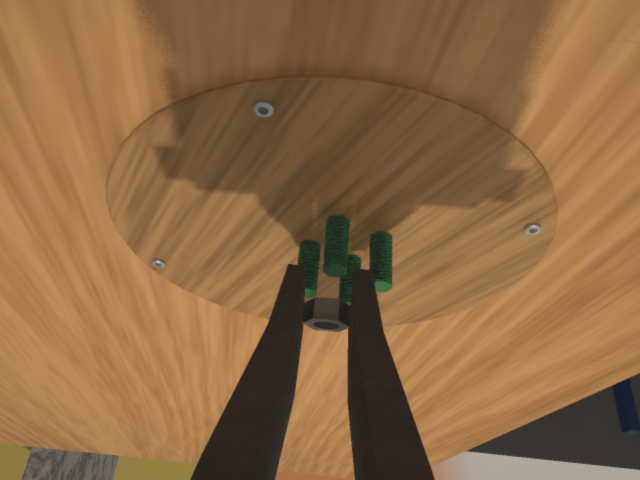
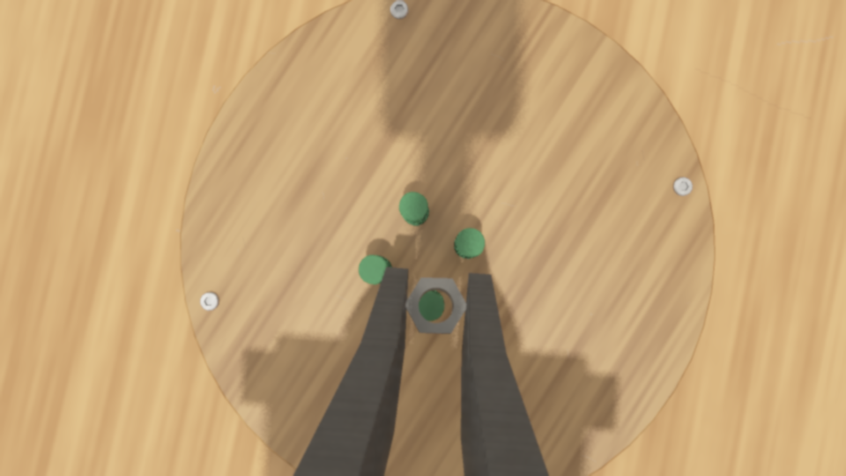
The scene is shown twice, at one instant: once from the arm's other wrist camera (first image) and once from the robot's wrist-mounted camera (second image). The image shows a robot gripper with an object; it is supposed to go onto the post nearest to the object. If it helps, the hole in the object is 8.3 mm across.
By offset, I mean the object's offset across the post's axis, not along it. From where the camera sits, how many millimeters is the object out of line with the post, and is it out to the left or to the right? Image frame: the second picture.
2 mm, to the right
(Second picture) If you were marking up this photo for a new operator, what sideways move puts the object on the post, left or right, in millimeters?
Left, 2 mm
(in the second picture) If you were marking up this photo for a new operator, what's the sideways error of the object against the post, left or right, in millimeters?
Right, 2 mm
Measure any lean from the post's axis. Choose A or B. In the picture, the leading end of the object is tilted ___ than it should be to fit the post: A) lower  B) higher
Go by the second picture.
A
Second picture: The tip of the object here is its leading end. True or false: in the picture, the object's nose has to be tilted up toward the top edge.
True
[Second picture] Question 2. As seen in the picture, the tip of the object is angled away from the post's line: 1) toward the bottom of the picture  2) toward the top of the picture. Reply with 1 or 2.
1
